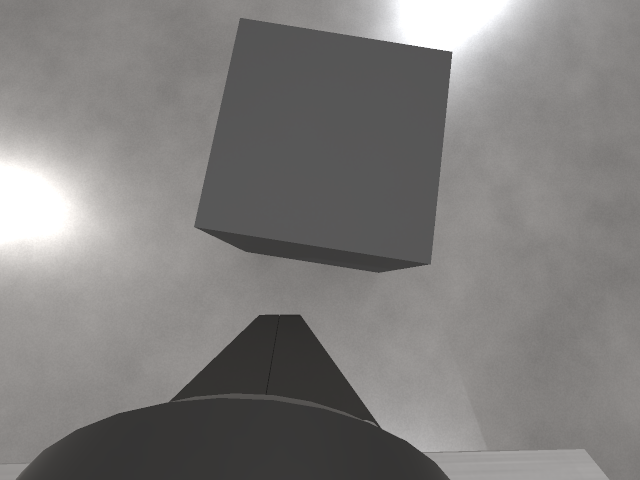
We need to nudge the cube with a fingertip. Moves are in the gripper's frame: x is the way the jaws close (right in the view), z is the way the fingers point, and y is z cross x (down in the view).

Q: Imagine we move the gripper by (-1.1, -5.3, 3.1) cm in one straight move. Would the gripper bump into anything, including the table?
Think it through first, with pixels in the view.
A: Path of the gripper's tip: (280, 324) to (249, 141)
Height above the table: 4.7 cm to 4.7 cm
After 2.2 cm, a finger hits the cube at (287, 245).
Answer: Yes

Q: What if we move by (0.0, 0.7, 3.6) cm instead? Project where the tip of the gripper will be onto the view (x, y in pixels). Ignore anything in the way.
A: (288, 284)
